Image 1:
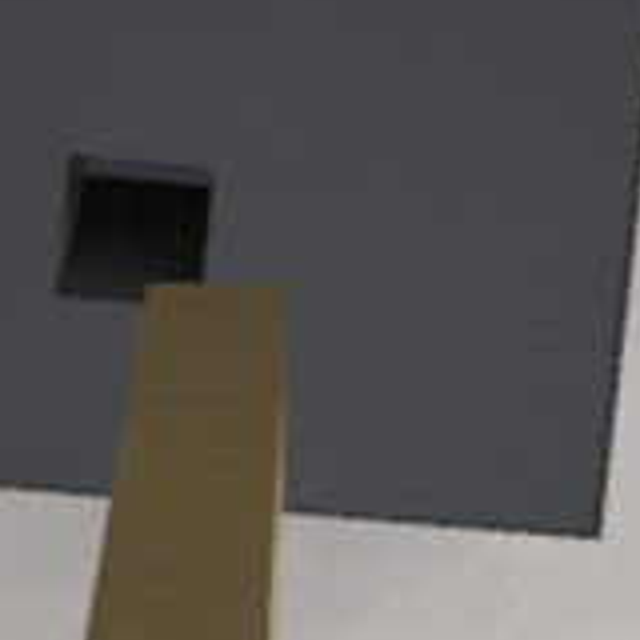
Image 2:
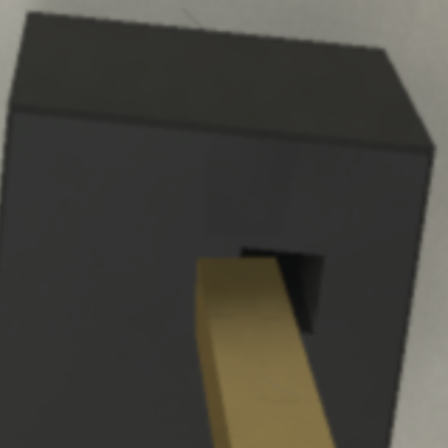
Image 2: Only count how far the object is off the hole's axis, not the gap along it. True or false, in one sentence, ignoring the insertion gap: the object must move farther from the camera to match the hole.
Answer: True, it must move farther from the camera.
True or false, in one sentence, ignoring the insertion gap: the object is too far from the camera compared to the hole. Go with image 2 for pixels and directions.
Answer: False, it is not too far from the camera.
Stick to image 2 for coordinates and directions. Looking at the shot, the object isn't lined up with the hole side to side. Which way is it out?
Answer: Left
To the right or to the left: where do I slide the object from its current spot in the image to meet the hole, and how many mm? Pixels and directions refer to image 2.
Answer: To the right, 4 mm
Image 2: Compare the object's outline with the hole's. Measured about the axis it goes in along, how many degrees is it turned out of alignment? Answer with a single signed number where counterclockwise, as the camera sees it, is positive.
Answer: +6 degrees
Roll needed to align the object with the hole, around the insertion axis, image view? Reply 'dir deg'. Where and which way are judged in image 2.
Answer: cw 6
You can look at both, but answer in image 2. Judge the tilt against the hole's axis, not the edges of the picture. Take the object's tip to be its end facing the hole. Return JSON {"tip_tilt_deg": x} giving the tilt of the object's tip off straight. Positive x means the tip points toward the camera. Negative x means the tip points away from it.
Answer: {"tip_tilt_deg": -3}
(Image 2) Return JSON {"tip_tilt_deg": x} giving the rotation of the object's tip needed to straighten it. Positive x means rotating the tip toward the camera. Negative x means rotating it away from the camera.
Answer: {"tip_tilt_deg": 3}
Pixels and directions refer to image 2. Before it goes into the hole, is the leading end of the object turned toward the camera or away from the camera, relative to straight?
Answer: away
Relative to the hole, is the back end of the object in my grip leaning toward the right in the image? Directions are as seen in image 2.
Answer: Yes
